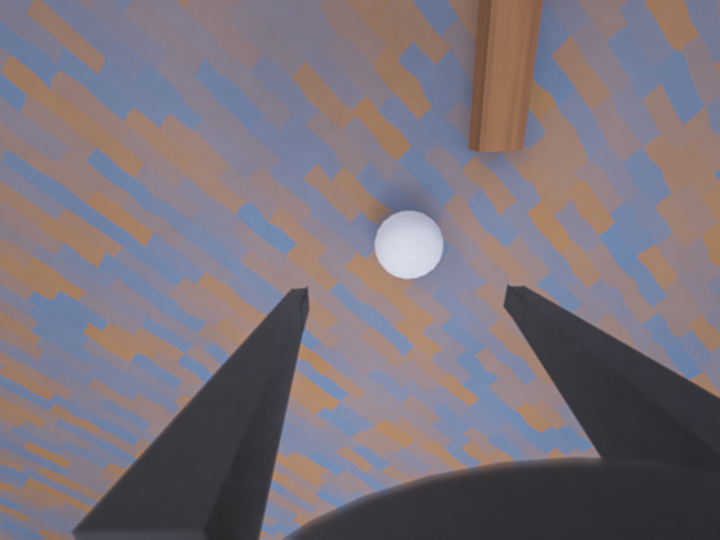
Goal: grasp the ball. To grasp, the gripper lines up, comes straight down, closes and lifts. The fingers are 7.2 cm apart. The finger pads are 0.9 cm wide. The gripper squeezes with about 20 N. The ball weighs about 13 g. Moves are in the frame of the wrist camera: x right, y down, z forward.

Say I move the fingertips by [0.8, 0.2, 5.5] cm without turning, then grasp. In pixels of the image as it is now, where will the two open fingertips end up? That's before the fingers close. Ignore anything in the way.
[340, 293] and [475, 292]

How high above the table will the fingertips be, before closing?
2.1 cm

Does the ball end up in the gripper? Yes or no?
No

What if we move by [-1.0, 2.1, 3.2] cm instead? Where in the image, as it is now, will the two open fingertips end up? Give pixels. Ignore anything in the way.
[298, 337] and [453, 335]

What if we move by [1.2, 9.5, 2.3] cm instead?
[345, 512] and [510, 510]

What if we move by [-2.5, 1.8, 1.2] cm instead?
[251, 341] and [430, 339]

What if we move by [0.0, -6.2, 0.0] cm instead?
[308, 128] and [504, 126]
